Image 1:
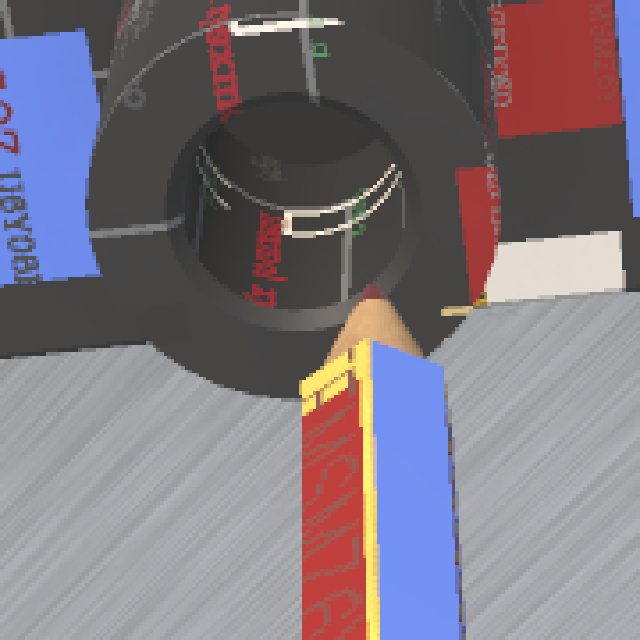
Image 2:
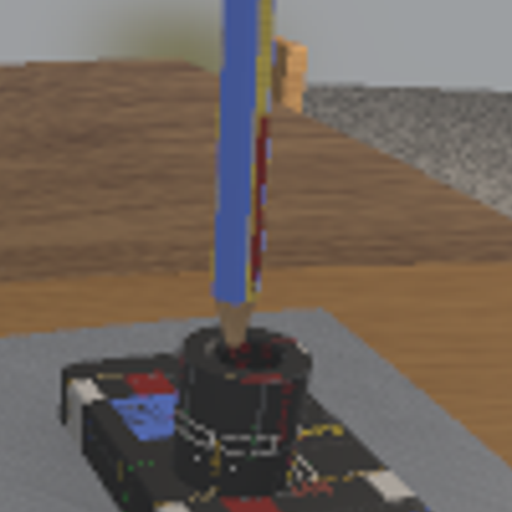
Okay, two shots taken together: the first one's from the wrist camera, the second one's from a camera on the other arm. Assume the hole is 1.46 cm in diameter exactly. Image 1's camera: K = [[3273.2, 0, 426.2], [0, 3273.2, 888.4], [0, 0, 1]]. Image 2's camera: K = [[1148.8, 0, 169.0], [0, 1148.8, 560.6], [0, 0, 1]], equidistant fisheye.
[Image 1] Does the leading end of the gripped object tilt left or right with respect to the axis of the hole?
Left

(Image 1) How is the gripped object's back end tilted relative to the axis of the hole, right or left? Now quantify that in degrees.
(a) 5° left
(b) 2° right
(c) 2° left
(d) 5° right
b

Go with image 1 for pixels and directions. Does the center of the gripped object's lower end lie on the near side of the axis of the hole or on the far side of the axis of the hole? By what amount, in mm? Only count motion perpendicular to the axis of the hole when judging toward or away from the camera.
4 mm to the far side

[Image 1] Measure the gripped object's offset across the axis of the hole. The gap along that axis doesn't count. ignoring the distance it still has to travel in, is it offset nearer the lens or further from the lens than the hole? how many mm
further from the lens, 4 mm

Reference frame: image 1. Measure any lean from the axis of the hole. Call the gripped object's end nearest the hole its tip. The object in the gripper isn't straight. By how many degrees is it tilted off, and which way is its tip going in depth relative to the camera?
4°, tip toward the camera

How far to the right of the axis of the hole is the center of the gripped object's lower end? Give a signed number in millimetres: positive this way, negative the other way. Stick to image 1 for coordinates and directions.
+5
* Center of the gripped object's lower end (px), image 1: (373, 290)
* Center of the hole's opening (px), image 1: (293, 214)
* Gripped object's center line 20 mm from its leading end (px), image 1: (379, 460)
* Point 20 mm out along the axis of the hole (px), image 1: (282, 358)
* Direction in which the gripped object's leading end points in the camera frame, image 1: [-0.03, -0.65, 0.76]
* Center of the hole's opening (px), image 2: (246, 352)
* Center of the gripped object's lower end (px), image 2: (232, 358)
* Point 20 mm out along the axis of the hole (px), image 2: (258, 259)
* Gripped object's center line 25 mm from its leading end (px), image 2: (238, 240)
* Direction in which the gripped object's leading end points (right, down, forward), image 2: [-0.02, 0.78, 0.62]
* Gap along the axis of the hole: 1 mm
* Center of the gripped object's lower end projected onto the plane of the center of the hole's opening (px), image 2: (232, 364)
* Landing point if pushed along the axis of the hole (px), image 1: (373, 282)
